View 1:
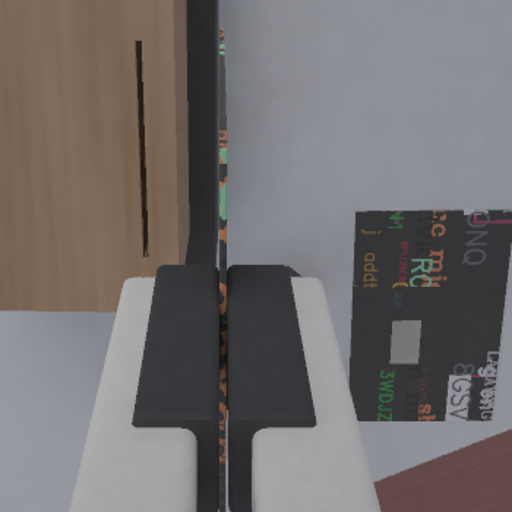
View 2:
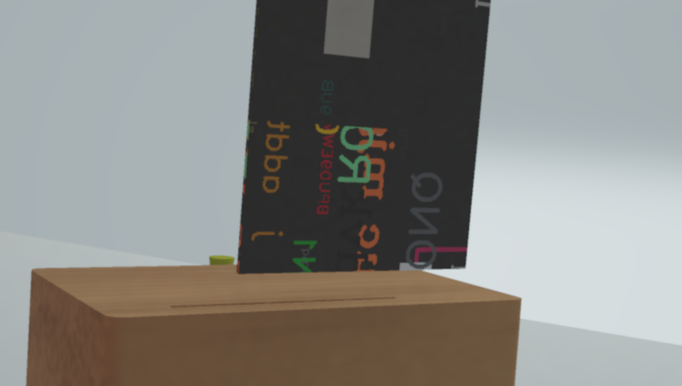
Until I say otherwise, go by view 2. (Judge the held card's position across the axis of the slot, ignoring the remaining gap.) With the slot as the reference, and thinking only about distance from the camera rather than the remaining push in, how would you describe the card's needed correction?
Further from the camera

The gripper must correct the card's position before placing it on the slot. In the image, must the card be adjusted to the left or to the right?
To the left

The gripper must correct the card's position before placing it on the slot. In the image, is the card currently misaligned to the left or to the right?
To the right

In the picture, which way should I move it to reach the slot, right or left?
left
